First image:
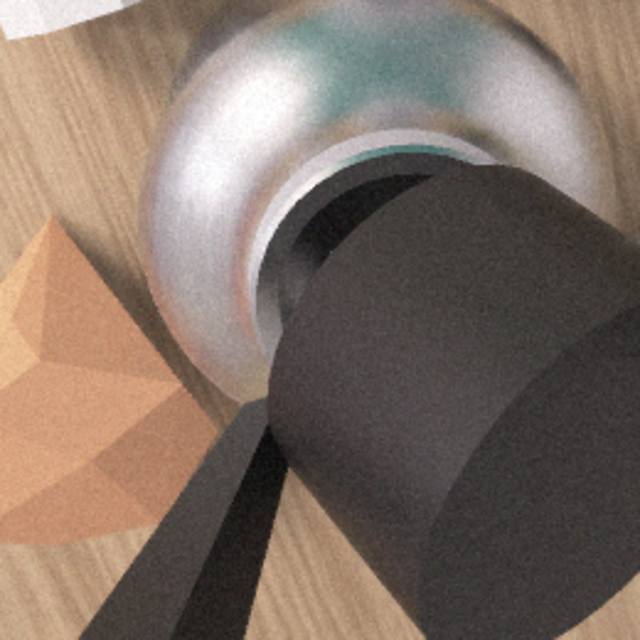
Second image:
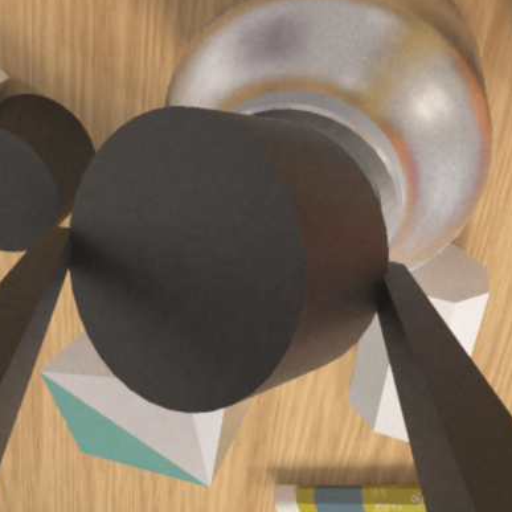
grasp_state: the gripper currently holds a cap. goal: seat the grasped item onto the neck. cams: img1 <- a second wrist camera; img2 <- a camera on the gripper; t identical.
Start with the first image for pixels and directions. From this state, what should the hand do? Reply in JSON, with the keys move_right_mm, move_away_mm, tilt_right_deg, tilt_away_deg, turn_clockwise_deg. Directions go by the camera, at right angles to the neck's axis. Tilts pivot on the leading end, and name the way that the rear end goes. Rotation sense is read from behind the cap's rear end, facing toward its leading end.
{"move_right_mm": -1.8, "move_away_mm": 1.2, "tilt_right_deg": -22, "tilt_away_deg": -22, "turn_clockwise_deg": 0}
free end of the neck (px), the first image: (407, 296)
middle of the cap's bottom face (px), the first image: (433, 333)
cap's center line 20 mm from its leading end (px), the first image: (530, 422)
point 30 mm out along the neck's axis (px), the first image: (439, 395)
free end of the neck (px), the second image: (292, 202)
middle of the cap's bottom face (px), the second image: (268, 243)
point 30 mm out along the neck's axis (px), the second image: (262, 278)
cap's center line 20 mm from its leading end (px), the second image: (211, 250)
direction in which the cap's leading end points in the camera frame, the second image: [0.63, 0.08, 0.77]
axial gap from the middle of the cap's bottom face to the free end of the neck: 16.2 mm
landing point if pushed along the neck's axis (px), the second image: (283, 205)
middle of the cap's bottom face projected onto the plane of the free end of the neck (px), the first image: (416, 285)
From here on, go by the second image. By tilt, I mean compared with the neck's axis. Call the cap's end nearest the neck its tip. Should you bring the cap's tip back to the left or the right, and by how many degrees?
The left, 26°
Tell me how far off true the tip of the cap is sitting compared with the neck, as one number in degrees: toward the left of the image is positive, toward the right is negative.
-26°
